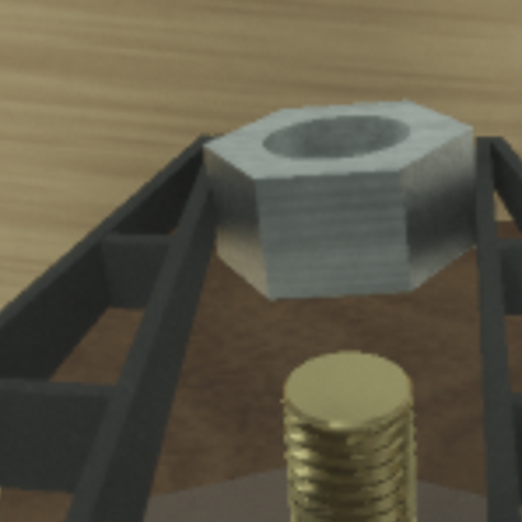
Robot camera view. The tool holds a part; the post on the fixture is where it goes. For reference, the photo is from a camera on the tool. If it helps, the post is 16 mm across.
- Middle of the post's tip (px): (347, 386)
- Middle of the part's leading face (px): (348, 252)
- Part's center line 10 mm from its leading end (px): (339, 167)
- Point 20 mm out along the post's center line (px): (341, 241)
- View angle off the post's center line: 54 deg
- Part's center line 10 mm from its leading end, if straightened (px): (346, 172)
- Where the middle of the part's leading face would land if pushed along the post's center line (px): (353, 388)
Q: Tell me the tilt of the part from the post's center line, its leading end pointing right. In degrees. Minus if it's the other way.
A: 4
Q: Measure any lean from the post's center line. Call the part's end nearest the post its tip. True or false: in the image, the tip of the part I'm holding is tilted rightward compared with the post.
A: True
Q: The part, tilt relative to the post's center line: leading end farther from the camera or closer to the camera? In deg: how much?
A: Closer, 9 deg
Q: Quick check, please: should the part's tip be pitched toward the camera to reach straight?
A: No
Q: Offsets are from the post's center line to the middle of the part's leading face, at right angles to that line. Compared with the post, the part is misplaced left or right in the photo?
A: Right
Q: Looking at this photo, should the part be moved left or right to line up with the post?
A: It should be moved left.
